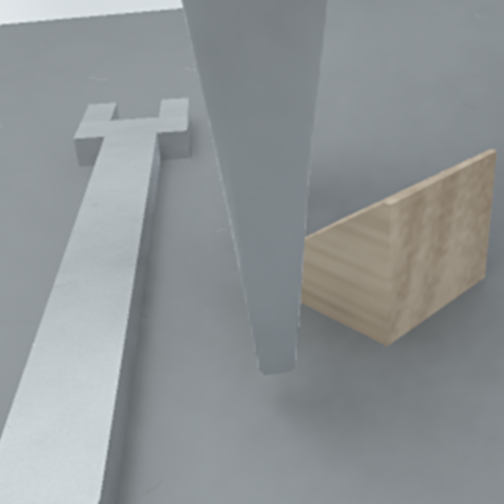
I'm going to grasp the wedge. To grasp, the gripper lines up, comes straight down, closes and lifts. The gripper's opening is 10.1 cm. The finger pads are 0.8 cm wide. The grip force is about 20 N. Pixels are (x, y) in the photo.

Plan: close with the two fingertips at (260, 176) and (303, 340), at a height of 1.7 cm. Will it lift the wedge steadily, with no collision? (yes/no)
no
